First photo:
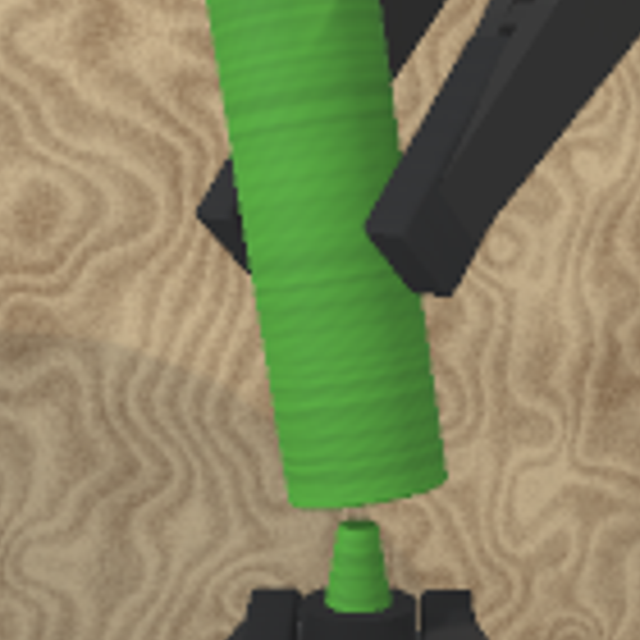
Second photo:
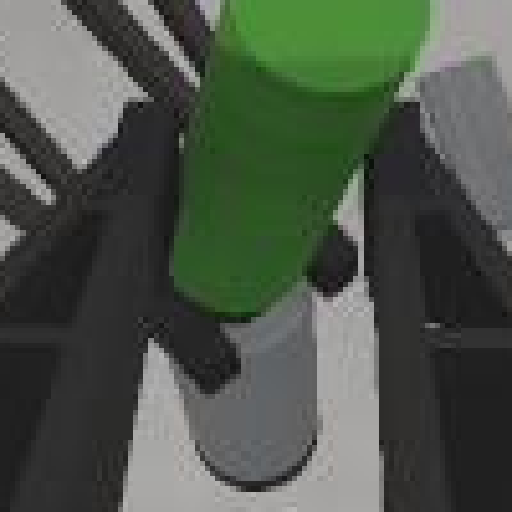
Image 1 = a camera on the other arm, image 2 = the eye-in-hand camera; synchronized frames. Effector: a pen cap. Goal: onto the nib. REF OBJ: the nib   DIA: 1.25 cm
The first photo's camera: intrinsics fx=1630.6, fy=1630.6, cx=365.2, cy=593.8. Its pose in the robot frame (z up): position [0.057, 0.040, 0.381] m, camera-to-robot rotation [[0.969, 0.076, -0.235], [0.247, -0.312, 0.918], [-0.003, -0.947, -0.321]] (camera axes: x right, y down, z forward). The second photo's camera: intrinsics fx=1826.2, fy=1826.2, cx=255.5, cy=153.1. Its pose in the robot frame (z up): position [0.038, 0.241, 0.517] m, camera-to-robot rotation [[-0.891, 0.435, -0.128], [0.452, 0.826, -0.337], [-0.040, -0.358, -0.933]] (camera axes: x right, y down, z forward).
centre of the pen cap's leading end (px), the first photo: (368, 492)
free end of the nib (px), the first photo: (358, 524)
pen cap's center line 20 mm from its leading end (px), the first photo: (335, 280)
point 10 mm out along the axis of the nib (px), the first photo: (357, 419)
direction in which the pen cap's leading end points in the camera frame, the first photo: [0.15, 0.96, 0.22]
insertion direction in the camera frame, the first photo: [0.00, 0.95, 0.31]
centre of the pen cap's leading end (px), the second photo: (234, 242)
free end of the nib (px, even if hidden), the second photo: (220, 218)
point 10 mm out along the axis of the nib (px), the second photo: (215, 186)
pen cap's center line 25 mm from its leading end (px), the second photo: (270, 150)
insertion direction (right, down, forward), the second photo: [0.04, 0.35, 0.93]
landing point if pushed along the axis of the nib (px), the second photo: (235, 249)
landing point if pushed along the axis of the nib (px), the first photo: (368, 514)
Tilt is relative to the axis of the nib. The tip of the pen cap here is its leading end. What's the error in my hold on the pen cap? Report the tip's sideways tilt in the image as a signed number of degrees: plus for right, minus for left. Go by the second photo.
-10°
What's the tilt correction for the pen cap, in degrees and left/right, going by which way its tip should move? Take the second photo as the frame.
10° right
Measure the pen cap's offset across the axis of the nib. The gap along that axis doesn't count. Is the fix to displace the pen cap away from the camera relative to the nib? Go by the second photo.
Yes
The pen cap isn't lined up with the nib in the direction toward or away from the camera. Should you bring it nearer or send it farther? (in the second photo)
Farther
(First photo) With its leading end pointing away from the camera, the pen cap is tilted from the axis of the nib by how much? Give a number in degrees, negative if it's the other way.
-6
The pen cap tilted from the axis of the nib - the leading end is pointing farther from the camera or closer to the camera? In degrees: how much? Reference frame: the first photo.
6° closer
